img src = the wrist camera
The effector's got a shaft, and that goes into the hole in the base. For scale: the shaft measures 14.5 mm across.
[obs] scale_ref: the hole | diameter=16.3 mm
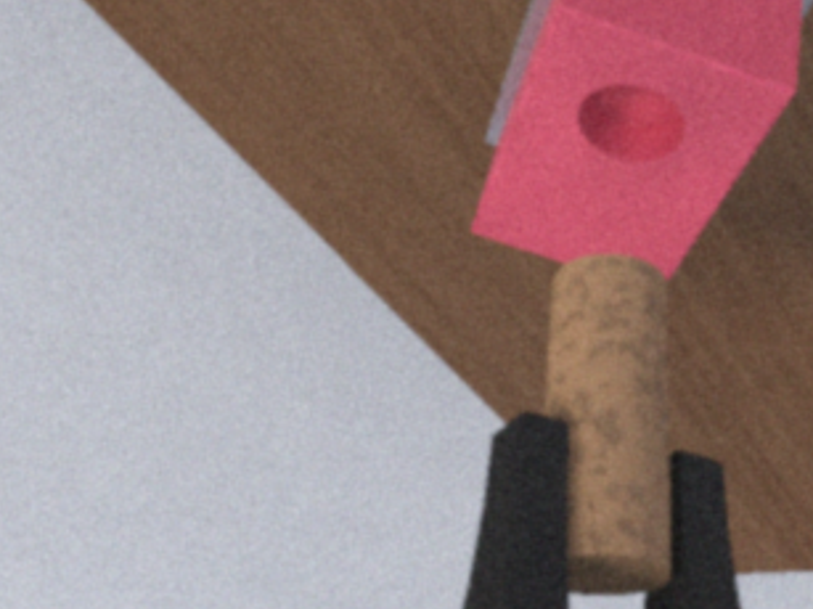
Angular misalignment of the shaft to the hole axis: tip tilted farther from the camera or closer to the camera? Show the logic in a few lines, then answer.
If it were straight, the shaft would be seen about 55° from end-on
It's seen about 59° from end-on
Its back end leans 59 - 55 = 4° farther from the camera, so its tip points closer to the camera
So: closer
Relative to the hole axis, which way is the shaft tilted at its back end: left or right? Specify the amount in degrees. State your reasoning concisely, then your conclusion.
Tip at [609, 284]
30 mm back along its center line: [604, 516]
If it were straight, that would be at [566, 505]
The difference has a component of 39.6 px right
At about 9.08 px/mm, that's 39.6 / 9.08 = 4.4 mm
Its back end leans asin(4.4 / 30) = 8° that way, so its tip points left
So: right, 8 deg
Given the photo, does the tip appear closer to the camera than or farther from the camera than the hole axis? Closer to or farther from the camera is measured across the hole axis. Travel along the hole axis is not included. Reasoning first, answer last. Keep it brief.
Tip at [609, 284], hole at [631, 124]
Gap along the axis ≈ 32.4 mm
Pushed straight in, it lands at [645, 106]
Its miss has a component of 20.5 px closer to the camera
Scale that way ≈ 4.73 px/mm
Offset = 20.5 / 4.73 = 4.3 mm
So: closer
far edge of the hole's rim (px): [624, 159]
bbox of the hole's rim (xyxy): [577, 84, 685, 161]
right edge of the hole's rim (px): [684, 135]
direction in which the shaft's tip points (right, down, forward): [0.00, -0.81, 0.59]
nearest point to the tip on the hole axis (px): [594, 301]
